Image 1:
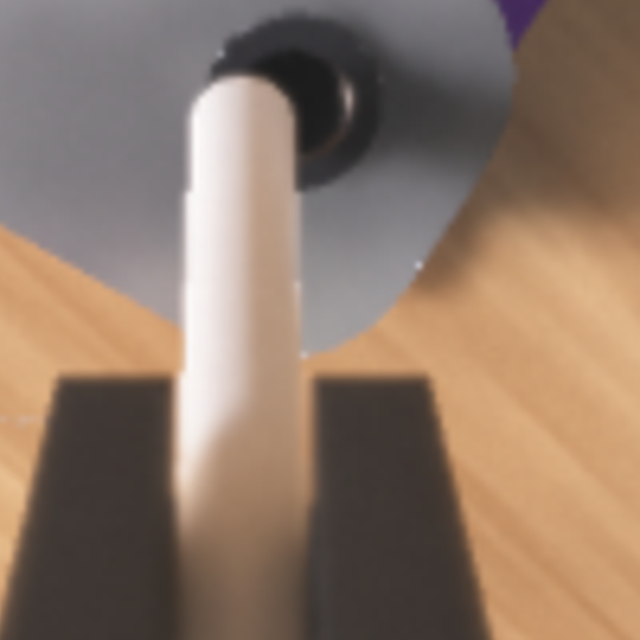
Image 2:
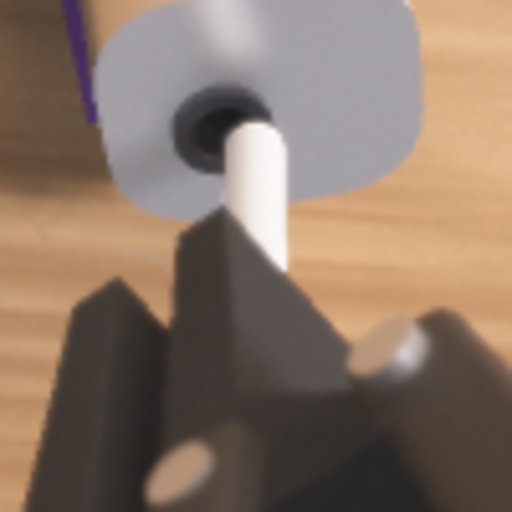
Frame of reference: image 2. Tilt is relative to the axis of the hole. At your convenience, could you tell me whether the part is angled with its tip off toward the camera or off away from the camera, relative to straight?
Away
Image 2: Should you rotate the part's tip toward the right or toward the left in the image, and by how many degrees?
Toward the left, 7°
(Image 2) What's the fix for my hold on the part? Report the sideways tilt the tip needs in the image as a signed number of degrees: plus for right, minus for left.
-7°
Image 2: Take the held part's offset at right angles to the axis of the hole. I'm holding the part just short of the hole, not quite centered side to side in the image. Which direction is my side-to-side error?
Rightward.
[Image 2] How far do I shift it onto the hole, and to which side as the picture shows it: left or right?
2.7 mm to the left
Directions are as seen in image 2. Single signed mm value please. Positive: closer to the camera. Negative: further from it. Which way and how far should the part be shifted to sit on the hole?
-1.2
